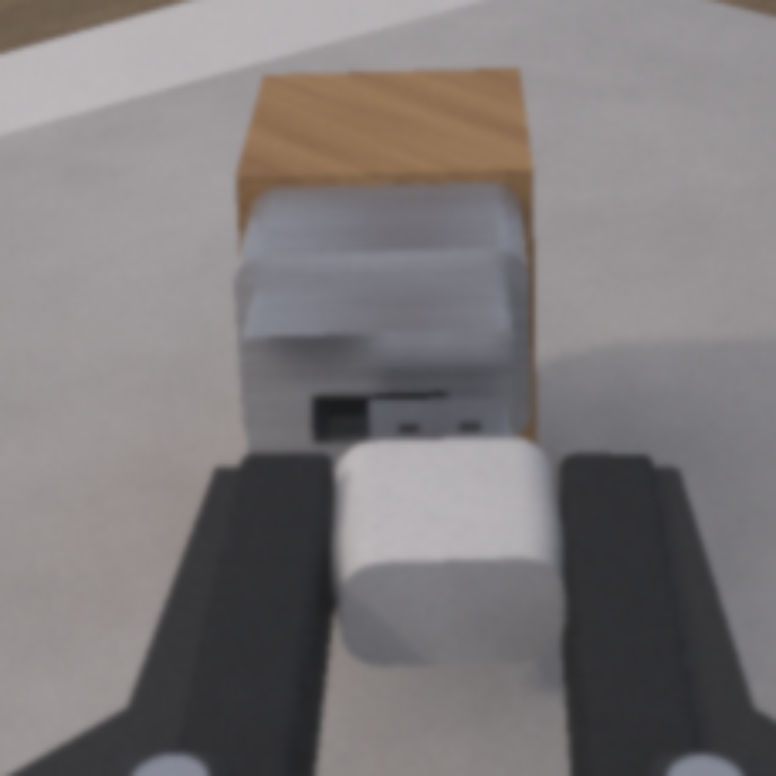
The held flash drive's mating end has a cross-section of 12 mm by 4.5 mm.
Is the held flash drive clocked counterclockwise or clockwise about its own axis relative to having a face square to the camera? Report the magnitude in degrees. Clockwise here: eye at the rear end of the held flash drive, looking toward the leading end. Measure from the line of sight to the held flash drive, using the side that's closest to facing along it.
Clockwise, 3.9°

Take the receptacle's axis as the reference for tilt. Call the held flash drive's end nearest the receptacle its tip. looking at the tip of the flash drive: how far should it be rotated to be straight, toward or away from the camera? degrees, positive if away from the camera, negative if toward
-3.2°

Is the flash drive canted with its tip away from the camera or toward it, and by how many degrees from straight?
Tip away from the camera, 3.2°

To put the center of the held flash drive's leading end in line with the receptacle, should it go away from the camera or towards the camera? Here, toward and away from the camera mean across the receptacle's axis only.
Away

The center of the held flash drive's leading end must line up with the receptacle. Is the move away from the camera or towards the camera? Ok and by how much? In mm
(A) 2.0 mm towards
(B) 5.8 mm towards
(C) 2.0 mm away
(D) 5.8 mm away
C

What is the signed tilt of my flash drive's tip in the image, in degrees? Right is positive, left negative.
-1.9°
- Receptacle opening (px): [380, 417]
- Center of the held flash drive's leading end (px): [437, 420]
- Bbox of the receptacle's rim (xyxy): [310, 391, 448, 443]
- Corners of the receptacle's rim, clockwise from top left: [310, 395], [447, 391], [448, 439], [313, 443]
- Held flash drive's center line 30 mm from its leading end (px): [452, 609]
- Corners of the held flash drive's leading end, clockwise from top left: [369, 399], [504, 395], [504, 442], [370, 445]
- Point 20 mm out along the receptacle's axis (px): [372, 543]
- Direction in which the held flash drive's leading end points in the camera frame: [-0.06, -0.24, 0.97]
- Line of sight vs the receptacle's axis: 29.7°
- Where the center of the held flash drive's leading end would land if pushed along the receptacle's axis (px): [437, 399]
